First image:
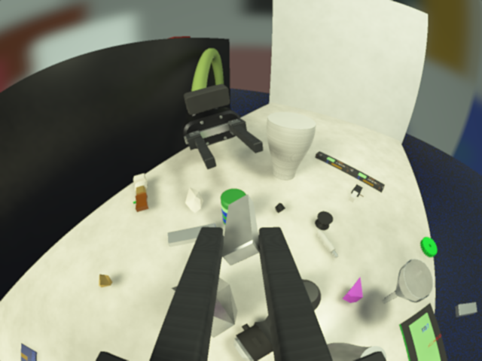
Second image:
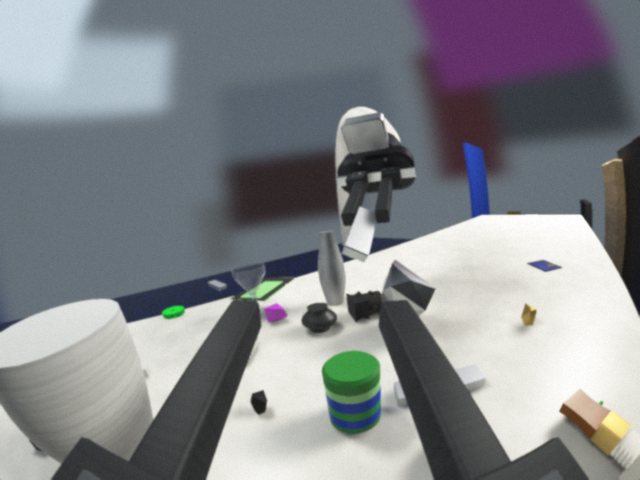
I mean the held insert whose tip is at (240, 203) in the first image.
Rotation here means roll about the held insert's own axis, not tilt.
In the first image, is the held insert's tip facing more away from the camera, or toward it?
away

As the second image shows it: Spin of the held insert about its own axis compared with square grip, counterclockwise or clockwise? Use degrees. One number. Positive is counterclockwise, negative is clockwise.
-32
